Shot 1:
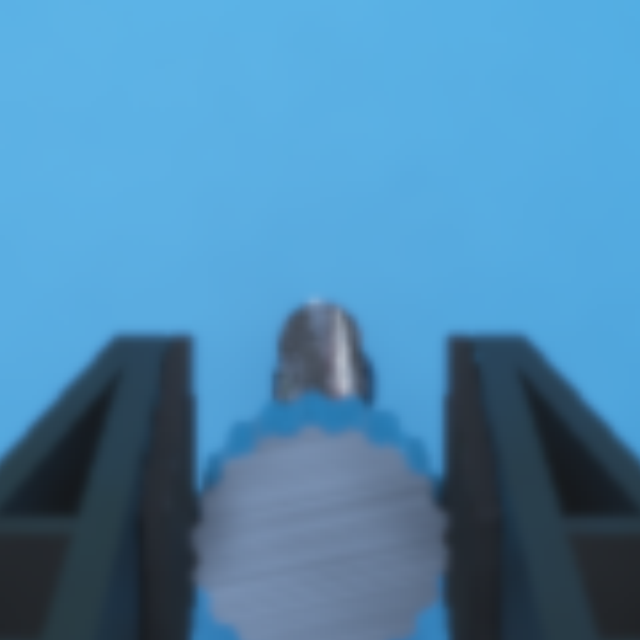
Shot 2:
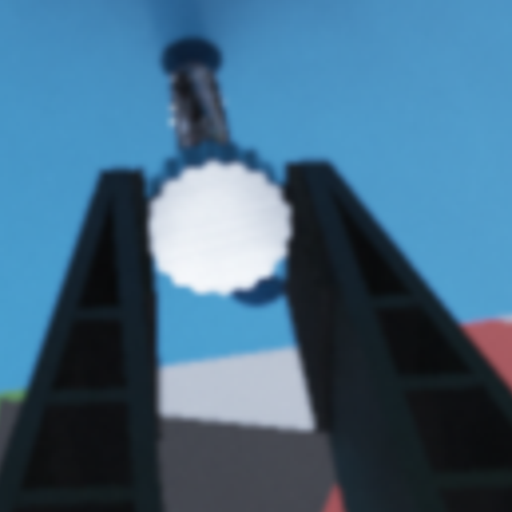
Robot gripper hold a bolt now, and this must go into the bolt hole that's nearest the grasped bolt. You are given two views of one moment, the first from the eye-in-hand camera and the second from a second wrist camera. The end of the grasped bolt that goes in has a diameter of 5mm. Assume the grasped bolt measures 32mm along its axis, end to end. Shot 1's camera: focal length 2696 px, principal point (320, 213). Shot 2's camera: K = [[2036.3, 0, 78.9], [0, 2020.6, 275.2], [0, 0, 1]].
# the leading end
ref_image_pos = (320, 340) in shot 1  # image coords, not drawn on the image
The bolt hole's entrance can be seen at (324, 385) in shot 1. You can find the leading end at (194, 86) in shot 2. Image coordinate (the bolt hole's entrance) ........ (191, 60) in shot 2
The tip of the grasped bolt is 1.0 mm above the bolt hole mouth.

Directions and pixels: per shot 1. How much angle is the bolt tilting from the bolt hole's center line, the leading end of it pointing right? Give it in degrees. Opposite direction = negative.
2
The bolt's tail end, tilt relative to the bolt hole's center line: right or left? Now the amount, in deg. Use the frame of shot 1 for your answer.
left, 2°
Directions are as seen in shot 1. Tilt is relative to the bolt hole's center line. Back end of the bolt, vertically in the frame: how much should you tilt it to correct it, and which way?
22°, up
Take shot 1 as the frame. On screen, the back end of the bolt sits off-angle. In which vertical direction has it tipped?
Down
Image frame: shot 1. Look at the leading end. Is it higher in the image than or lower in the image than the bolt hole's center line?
higher
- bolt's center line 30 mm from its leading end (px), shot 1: (320, 533)
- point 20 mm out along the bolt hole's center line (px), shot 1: (340, 362)
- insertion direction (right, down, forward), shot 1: [-0.04, 0.12, 0.99]
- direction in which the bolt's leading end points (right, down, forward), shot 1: [0.00, -0.26, 0.97]
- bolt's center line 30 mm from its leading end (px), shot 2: (217, 219)
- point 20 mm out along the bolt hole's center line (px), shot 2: (197, 212)
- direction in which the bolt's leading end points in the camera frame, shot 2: [-0.01, -0.45, 0.89]
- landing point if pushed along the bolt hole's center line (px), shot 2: (193, 79)
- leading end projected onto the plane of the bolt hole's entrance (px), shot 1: (319, 341)
